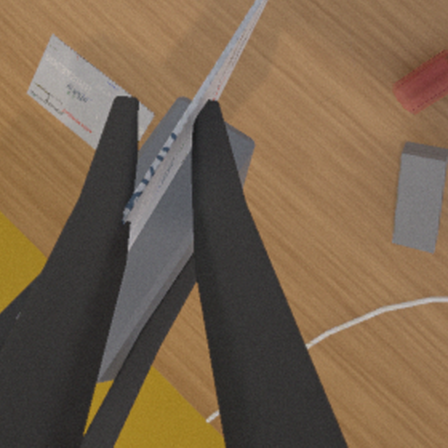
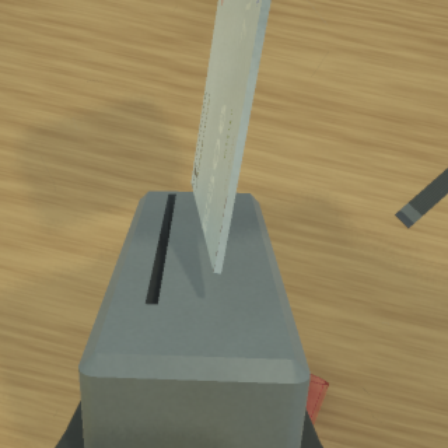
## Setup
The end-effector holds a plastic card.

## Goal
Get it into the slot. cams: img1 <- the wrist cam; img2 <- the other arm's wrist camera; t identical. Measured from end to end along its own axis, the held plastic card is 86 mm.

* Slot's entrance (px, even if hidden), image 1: (135, 197)
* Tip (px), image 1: (148, 215)
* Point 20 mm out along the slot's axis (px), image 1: (128, 177)
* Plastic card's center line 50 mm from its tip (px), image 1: (167, 168)
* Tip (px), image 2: (202, 217)
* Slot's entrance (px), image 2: (164, 235)
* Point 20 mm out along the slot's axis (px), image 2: (165, 107)
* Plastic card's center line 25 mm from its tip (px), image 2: (229, 45)
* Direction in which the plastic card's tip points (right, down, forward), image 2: [-0.14, 0.89, 0.43]
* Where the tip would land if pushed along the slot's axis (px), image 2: (201, 240)
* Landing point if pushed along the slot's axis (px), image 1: (149, 218)
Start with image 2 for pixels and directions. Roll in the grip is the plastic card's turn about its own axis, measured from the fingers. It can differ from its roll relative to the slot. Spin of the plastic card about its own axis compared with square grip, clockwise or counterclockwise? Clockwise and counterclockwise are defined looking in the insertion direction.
Clockwise
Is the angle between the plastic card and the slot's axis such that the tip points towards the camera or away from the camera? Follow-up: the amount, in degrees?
Towards, 3°
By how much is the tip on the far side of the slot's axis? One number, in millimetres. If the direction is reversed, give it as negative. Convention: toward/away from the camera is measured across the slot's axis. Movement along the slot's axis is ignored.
-2.5
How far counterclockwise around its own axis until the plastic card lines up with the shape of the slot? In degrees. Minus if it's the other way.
-4
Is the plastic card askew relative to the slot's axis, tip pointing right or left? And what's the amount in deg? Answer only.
Left, 7°
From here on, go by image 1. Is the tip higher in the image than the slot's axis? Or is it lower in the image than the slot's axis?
Lower
